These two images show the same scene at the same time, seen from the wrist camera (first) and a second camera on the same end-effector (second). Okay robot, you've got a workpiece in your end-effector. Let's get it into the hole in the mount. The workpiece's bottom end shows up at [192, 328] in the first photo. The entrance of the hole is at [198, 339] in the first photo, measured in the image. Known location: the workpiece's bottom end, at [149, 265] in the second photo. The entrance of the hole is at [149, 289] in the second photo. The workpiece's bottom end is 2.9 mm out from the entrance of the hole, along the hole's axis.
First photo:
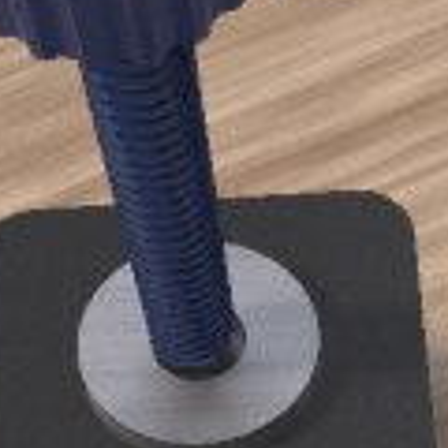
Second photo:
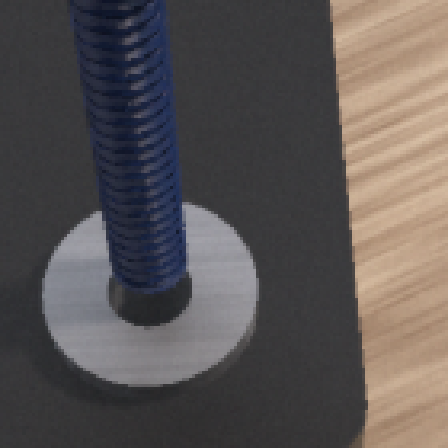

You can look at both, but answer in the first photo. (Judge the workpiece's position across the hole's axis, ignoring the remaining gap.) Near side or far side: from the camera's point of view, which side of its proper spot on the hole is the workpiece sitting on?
Near side
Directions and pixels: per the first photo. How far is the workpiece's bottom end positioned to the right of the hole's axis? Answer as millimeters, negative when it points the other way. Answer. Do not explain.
-0.4
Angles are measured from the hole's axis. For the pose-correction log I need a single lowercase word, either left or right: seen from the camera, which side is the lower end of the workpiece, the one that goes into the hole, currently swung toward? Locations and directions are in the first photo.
right
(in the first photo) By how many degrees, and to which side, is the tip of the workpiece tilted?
2° to the right
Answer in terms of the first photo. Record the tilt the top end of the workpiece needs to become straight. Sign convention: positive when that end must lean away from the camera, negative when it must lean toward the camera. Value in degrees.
8°
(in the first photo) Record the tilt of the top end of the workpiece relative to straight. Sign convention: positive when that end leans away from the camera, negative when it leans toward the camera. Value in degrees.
-8°
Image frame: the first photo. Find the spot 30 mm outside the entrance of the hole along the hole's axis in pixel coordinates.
[164, 88]
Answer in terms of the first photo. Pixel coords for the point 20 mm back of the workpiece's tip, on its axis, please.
[166, 199]
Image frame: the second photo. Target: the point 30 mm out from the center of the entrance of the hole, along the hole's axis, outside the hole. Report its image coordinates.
[113, 96]
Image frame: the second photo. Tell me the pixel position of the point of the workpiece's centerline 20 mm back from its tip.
[131, 115]
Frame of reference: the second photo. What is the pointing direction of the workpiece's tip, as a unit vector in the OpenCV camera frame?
[0.01, 0.48, 0.87]
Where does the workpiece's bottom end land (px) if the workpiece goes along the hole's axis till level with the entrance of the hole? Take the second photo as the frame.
[152, 281]
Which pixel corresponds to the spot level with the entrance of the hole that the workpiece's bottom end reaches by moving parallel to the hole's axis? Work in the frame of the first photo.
[195, 348]
